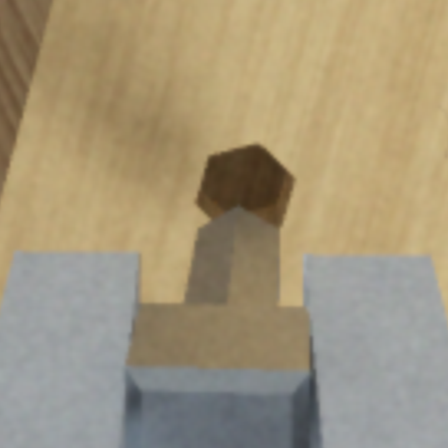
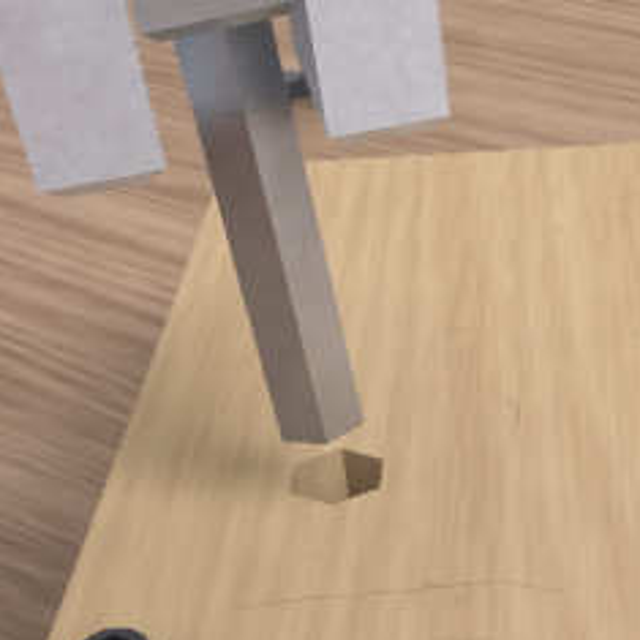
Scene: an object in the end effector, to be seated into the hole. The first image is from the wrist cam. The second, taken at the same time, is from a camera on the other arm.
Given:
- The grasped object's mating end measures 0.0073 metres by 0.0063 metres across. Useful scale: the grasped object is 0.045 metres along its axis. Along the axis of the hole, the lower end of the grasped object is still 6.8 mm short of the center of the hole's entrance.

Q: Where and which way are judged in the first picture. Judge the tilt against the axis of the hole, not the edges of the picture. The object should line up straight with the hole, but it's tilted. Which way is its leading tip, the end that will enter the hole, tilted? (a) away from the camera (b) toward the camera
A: a
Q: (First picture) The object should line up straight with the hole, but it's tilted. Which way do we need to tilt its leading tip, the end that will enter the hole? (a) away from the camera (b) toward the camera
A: b
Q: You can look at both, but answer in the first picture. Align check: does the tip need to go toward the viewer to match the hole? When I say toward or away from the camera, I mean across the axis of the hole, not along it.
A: Yes
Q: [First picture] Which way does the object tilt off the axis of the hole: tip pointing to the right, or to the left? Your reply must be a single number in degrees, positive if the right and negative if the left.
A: 3
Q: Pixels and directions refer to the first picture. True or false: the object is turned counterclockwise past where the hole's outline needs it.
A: True
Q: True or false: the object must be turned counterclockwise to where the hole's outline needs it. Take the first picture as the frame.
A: False
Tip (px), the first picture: (238, 251)
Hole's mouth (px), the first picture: (245, 191)
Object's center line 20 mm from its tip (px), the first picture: (230, 328)
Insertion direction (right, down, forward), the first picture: [0.04, -0.14, 0.99]
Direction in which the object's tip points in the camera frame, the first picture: [0.11, -0.11, 0.99]
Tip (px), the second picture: (320, 423)
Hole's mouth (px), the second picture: (336, 475)
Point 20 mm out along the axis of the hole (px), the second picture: (297, 244)
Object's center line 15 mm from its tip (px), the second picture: (274, 239)
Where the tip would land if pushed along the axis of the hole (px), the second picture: (333, 497)
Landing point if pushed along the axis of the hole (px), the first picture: (235, 226)
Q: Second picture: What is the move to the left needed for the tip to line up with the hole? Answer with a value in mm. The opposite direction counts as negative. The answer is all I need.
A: -1
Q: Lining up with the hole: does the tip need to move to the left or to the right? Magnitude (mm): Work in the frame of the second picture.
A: 1 mm right
